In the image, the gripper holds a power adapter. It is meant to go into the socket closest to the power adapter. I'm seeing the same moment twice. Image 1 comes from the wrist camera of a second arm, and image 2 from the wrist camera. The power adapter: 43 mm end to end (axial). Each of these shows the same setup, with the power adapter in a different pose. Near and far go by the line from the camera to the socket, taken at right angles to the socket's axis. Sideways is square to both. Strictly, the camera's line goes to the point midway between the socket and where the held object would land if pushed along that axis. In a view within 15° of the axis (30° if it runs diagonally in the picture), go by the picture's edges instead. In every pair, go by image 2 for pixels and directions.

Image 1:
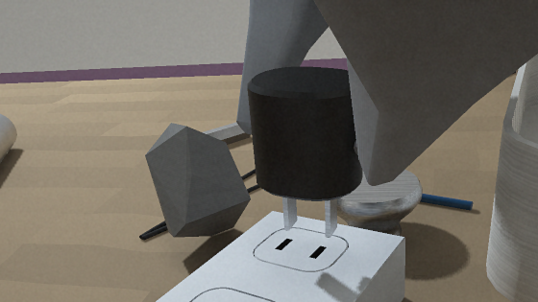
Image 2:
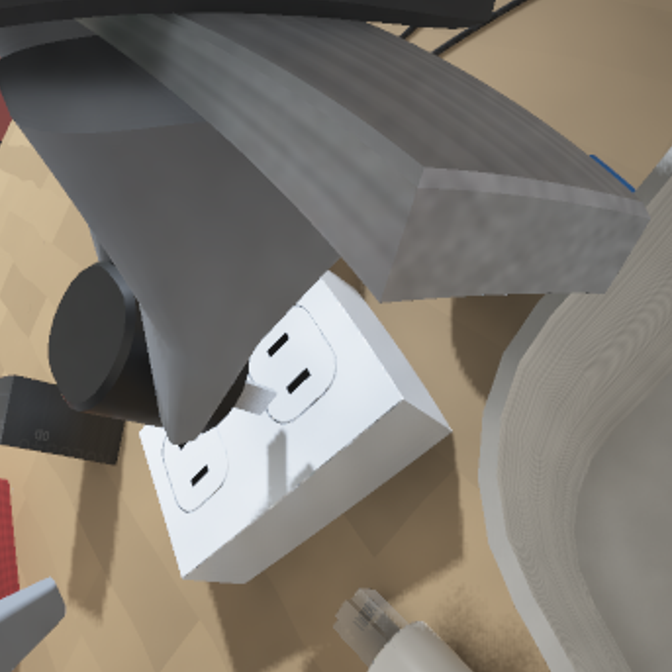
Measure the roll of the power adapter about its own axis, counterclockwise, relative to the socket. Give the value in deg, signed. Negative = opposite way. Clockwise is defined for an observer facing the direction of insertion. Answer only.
9

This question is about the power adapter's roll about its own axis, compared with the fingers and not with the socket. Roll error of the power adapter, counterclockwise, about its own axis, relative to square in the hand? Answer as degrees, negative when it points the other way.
9

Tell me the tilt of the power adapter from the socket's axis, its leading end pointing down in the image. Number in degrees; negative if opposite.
-2

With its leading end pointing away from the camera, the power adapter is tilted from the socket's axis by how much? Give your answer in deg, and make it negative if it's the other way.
3

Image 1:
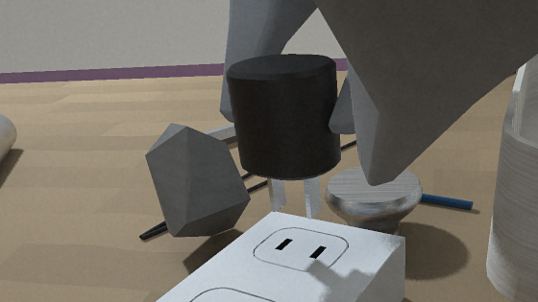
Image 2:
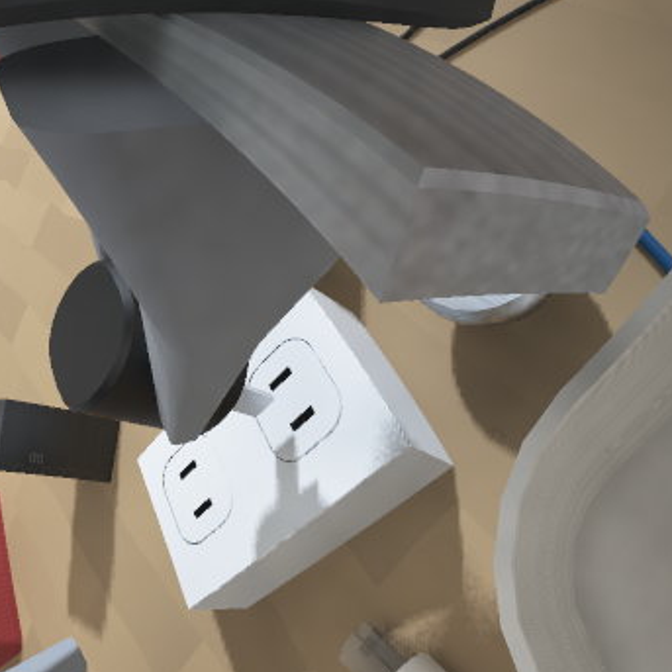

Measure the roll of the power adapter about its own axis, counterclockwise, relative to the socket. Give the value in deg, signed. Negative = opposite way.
0

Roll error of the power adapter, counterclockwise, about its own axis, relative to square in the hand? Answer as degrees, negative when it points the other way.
0

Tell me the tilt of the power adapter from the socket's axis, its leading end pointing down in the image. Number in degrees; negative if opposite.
0

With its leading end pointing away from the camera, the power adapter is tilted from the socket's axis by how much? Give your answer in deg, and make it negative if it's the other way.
0

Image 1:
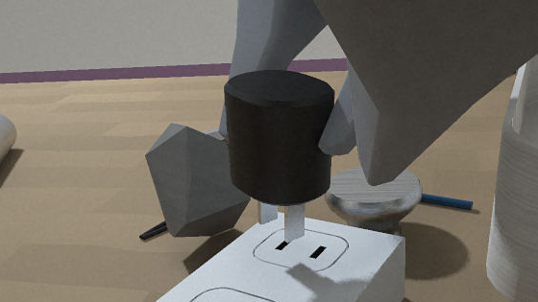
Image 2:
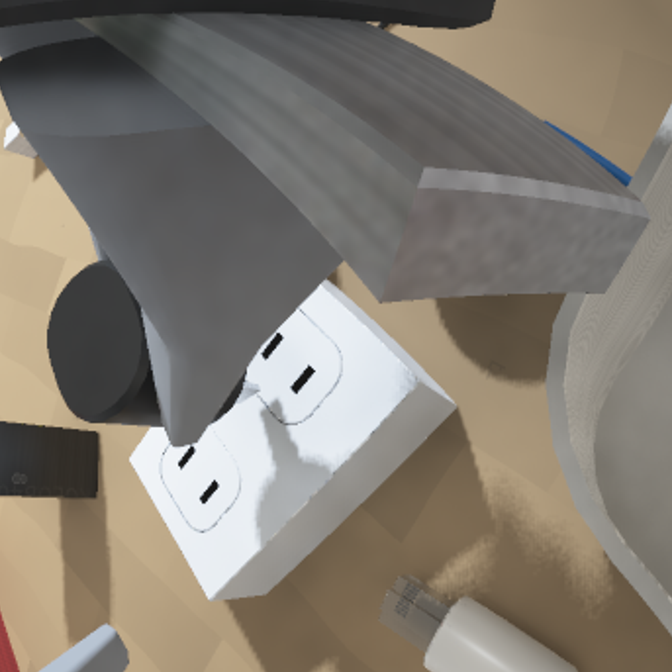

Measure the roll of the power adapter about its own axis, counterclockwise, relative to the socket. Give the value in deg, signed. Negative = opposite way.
-19

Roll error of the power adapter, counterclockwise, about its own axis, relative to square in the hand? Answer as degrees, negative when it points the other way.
-10

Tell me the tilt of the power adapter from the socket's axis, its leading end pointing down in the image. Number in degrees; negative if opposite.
-2

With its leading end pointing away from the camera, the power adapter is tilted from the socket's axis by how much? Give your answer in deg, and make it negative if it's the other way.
6

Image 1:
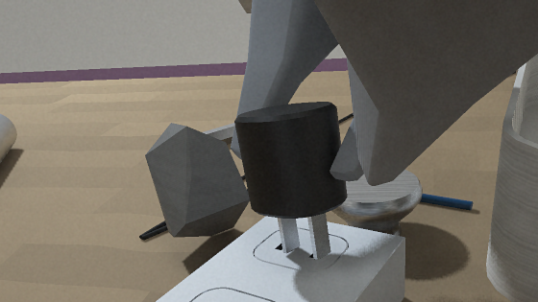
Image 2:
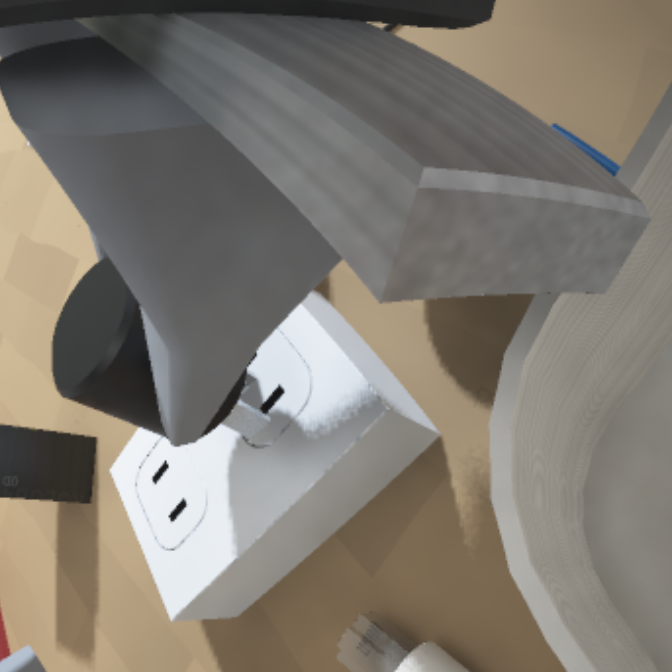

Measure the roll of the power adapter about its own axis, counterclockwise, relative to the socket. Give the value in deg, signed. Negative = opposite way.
-10

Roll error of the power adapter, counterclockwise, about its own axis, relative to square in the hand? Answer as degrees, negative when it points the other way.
-5

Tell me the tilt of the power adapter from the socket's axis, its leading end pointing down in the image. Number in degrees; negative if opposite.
10

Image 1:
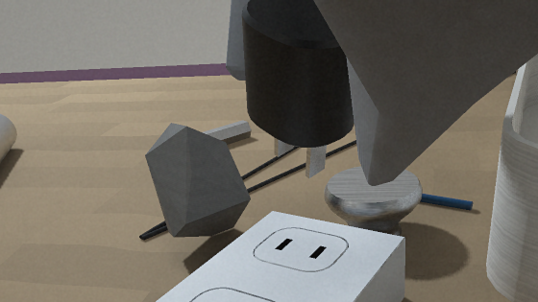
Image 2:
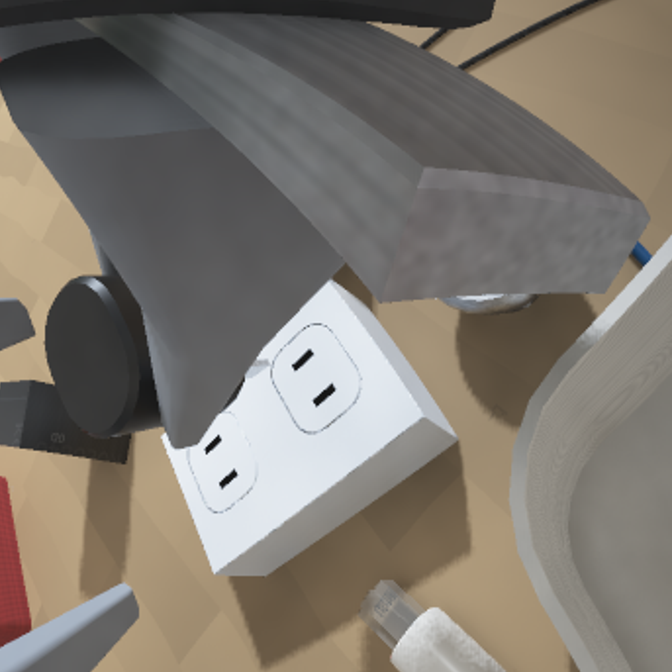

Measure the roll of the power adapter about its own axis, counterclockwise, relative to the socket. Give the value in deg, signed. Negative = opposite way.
-14

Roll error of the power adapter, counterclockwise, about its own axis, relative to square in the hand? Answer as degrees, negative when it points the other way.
-16

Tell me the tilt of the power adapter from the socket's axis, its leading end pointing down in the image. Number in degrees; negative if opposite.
-18
